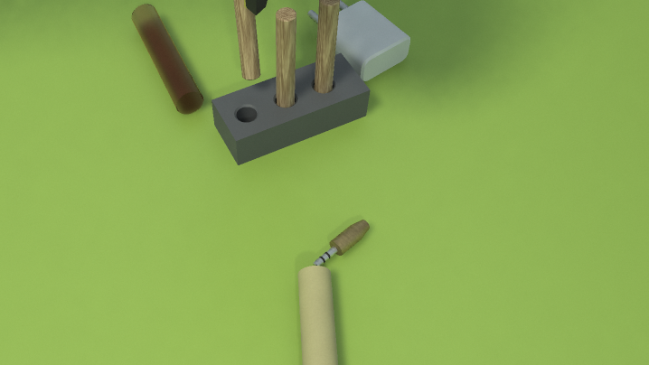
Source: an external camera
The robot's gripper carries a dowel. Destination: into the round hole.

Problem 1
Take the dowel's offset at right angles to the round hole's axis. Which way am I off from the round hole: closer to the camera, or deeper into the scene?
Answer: Deeper into the scene.

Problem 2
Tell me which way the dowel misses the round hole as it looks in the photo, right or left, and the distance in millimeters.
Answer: Right, 3.6 millimeters

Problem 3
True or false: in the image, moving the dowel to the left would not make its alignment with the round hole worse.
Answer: True

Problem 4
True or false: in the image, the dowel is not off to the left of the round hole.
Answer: True

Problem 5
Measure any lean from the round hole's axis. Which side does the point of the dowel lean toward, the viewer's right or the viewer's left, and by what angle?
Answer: The viewer's right, 3°

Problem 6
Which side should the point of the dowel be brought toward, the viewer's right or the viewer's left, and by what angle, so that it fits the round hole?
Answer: The viewer's left, 3°

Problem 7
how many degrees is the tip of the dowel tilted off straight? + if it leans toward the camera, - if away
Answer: +18°
